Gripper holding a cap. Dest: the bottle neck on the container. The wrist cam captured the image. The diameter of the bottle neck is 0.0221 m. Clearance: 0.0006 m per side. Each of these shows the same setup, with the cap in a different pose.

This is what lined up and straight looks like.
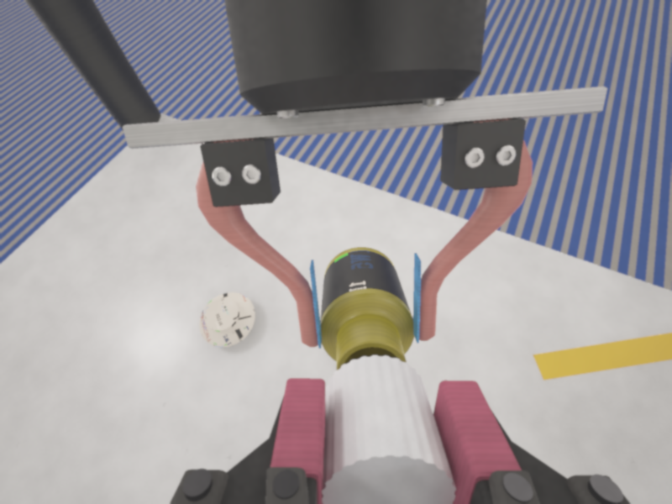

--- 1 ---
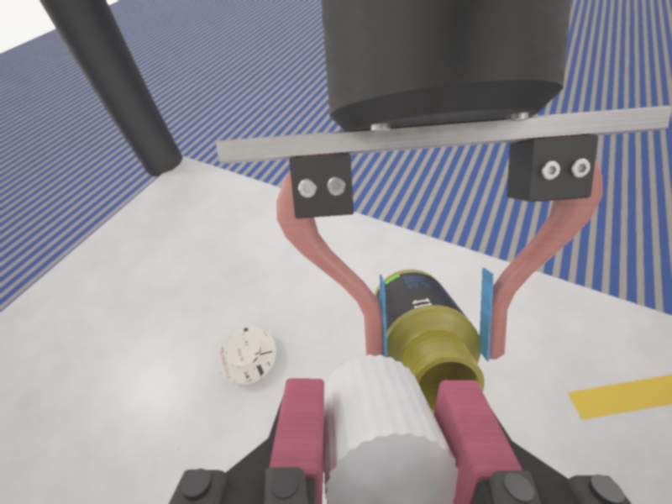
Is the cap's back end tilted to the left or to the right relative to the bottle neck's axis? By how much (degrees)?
right, 5°
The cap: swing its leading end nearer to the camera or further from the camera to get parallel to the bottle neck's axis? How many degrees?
nearer, 1°

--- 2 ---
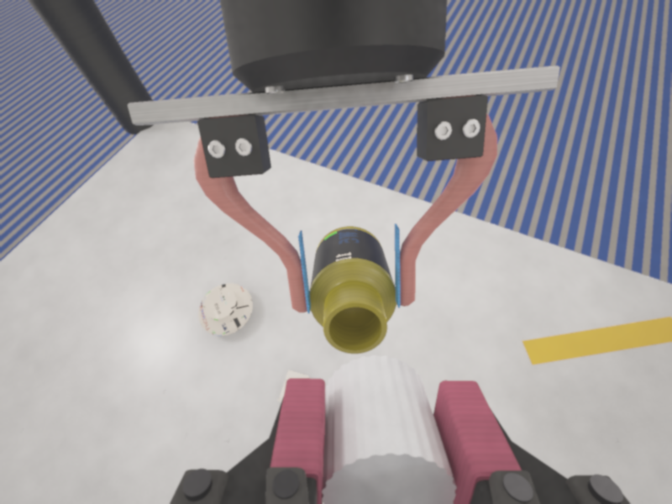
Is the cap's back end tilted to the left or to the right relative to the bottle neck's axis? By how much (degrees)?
0°
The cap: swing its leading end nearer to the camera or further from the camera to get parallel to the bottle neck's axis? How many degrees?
0°
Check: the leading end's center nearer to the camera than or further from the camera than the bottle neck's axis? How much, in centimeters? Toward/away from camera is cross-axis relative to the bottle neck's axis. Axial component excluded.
further, 0.6 cm

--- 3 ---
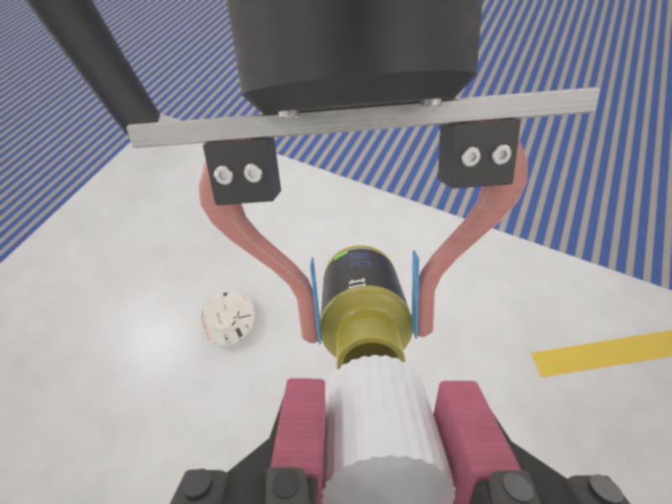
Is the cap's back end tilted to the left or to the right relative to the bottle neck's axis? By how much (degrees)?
0°
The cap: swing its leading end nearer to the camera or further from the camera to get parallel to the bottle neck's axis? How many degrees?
0°
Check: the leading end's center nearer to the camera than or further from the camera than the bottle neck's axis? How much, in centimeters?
0.0 cm

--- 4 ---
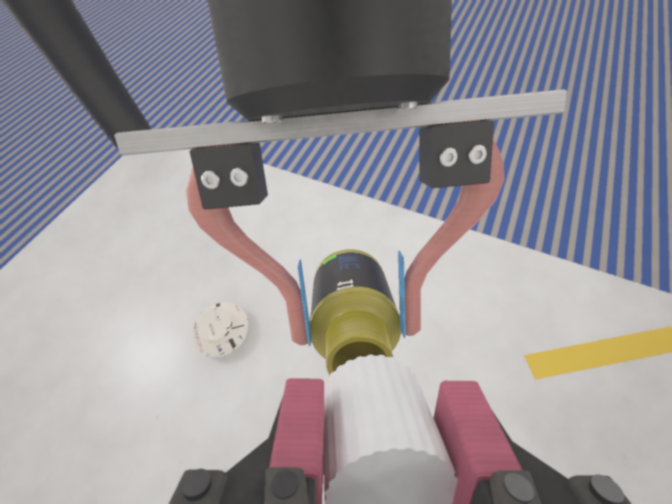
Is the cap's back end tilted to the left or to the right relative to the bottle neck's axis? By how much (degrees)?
right, 2°
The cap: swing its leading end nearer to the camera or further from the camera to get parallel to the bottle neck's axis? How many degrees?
nearer, 1°
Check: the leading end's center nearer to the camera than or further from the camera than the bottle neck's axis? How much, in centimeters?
0.0 cm
